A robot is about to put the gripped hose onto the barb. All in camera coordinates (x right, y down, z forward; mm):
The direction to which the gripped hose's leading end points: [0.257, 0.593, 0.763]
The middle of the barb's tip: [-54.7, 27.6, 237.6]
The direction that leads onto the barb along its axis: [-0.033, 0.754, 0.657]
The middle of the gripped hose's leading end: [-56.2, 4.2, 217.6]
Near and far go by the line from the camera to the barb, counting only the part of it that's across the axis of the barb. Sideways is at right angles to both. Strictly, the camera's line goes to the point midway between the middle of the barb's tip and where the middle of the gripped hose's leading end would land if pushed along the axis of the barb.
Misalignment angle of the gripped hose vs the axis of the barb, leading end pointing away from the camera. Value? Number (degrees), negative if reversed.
5.6

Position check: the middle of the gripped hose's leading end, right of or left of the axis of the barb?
left

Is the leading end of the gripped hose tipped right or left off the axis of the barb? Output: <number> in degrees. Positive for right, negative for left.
19.3

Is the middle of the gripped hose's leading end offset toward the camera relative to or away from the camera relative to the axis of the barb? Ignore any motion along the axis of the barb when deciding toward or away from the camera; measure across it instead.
away
